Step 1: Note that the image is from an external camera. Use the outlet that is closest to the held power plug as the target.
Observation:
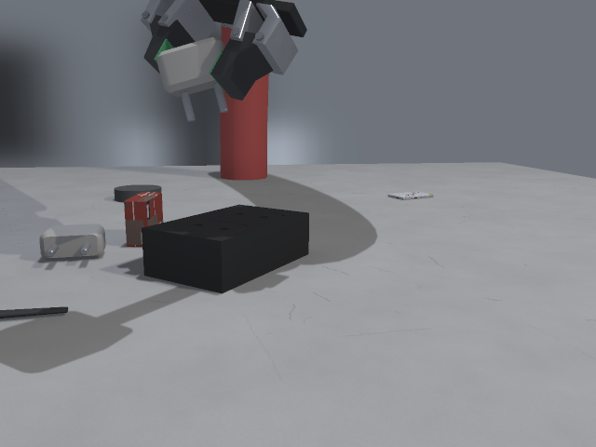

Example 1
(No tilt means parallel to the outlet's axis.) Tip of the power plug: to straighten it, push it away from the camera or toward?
Away
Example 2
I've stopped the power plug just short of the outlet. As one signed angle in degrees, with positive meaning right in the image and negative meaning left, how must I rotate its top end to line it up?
13°
